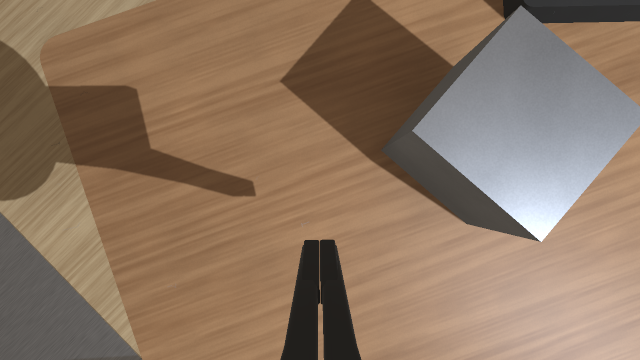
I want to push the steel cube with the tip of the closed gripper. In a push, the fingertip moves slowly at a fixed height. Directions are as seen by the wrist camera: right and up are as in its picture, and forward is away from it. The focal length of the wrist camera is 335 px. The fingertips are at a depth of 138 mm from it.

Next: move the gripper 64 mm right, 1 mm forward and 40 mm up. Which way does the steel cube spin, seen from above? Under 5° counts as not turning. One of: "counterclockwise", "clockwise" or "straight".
straight

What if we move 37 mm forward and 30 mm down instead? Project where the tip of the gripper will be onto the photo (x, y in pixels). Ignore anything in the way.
(319, 291)

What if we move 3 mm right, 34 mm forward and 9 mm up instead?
(325, 215)

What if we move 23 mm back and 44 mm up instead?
(319, 133)

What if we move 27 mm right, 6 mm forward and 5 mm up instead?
(382, 233)
